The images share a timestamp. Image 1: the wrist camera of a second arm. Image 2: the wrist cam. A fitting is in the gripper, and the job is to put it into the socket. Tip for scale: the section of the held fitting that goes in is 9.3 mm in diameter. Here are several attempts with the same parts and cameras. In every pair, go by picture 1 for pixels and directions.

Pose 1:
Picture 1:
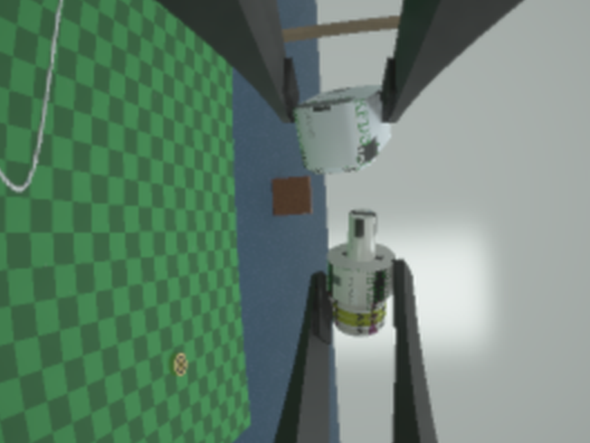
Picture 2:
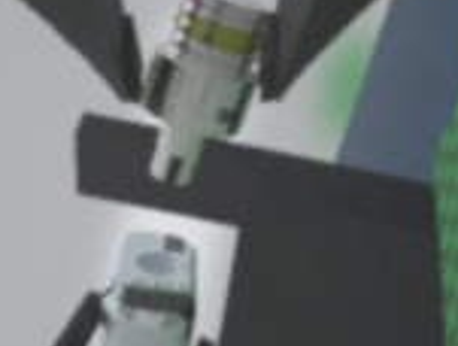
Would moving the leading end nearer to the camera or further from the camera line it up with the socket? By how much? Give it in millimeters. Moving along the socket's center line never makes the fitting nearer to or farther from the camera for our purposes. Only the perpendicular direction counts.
nearer, 4 mm
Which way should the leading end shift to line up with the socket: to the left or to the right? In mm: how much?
left, 1 mm

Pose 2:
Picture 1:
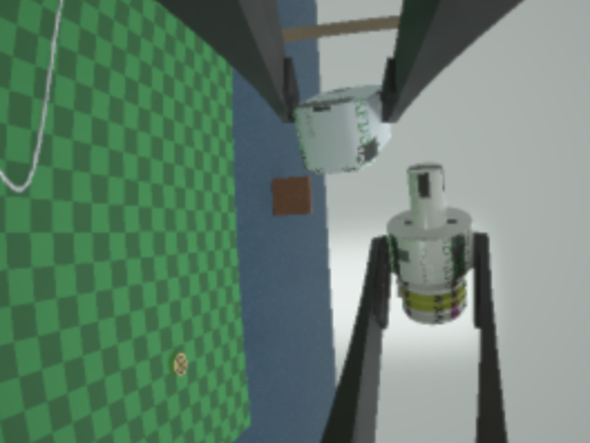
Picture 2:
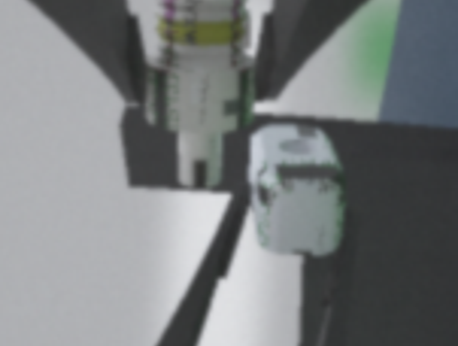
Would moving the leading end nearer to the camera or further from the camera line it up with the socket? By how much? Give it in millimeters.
further, 24 mm
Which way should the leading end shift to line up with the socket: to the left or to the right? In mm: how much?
left, 20 mm

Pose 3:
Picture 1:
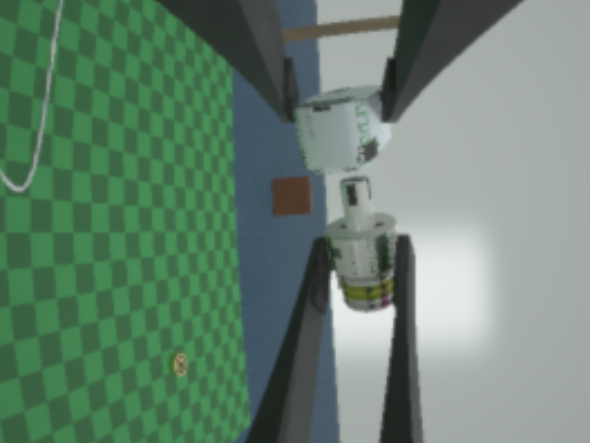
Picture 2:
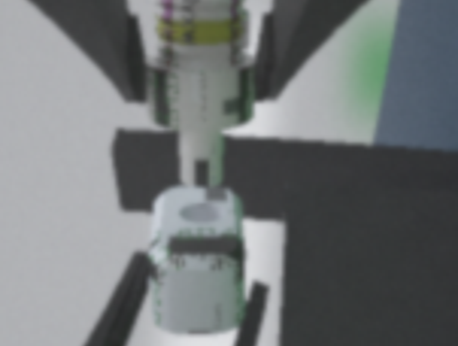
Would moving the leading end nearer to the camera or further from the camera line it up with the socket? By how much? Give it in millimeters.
0 mm
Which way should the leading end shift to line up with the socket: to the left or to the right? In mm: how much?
0 mm
